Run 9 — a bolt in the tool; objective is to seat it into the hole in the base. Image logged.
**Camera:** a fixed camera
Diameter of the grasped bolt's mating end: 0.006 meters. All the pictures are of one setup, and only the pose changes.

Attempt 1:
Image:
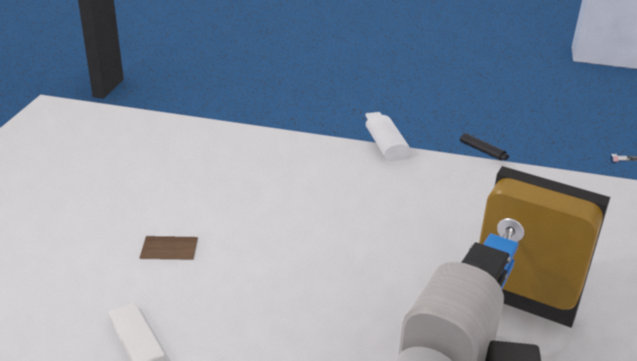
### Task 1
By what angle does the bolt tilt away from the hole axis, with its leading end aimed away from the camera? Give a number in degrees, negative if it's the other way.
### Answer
0
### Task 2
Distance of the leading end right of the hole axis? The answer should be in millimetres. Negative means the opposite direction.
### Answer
0
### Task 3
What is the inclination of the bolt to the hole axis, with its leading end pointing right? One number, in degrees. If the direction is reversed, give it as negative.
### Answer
0
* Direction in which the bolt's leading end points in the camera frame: [0.48, -0.47, 0.74]
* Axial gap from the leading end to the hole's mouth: 0 mm

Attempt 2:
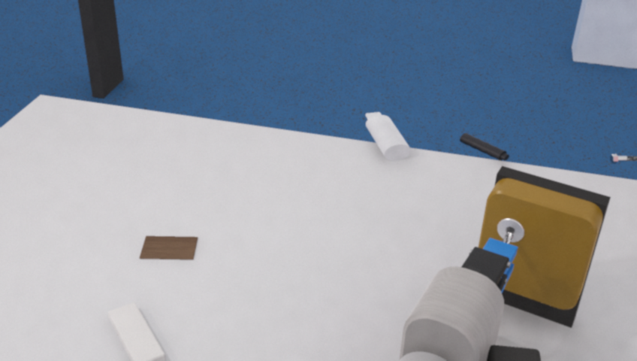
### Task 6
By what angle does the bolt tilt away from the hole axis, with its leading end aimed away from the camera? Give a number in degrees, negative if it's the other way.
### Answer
0
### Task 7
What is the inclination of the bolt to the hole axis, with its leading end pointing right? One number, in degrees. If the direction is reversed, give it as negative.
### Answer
0
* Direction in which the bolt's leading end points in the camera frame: [0.47, -0.47, 0.75]
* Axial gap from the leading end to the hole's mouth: 1 mm
